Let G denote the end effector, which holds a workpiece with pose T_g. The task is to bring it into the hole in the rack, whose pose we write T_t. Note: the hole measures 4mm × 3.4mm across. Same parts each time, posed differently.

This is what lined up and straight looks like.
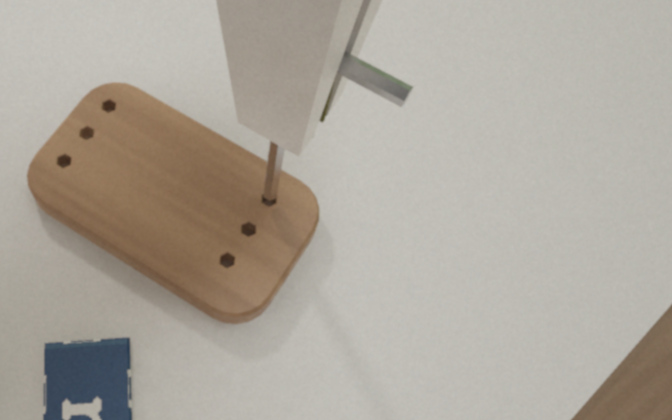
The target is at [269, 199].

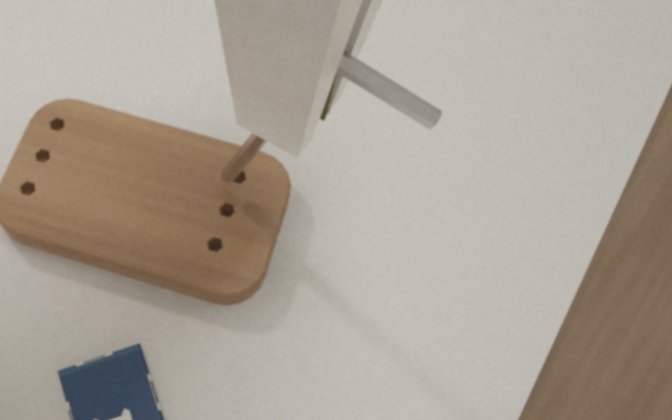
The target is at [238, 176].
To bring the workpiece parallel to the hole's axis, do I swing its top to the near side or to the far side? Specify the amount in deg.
6.0° to the far side
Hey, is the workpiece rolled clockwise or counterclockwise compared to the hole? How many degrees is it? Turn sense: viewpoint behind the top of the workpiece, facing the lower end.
7.9° clockwise
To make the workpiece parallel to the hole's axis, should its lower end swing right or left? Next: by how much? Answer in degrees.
15.4° right
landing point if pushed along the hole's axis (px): [227, 185]

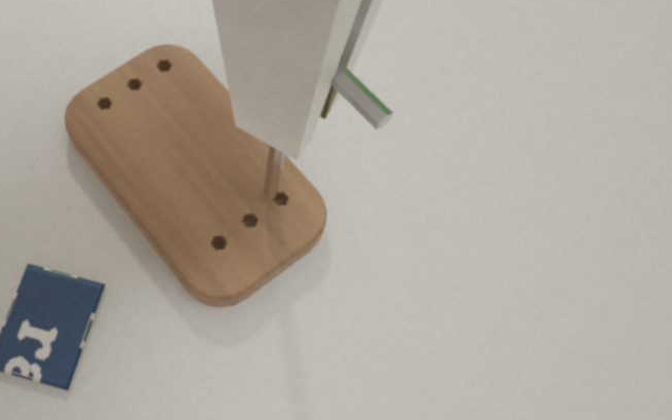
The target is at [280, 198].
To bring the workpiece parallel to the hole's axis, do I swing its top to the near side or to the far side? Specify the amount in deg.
0.2° to the near side
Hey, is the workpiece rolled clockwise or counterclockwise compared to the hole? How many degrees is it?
1.6° counterclockwise
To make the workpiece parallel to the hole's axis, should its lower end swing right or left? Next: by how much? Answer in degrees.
0.3° right
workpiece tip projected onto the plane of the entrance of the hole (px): [269, 197]

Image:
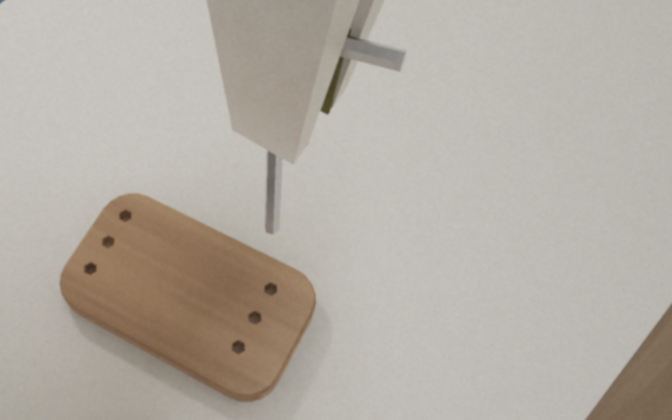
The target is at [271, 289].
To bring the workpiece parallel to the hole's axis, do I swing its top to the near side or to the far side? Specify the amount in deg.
9.0° to the near side
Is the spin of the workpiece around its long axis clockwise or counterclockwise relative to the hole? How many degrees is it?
6.9° counterclockwise
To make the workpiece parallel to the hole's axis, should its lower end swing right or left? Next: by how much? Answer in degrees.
0.2° right
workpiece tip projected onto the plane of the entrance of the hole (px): [270, 283]

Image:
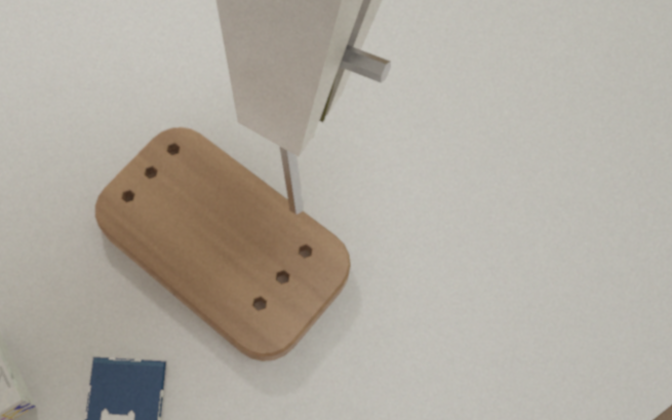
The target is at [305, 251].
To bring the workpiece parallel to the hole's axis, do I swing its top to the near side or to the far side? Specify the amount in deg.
6.8° to the near side
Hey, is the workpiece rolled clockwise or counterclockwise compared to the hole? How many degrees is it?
8.6° counterclockwise
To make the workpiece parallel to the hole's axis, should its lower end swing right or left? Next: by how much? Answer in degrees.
5.1° left
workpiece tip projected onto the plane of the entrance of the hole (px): [295, 243]
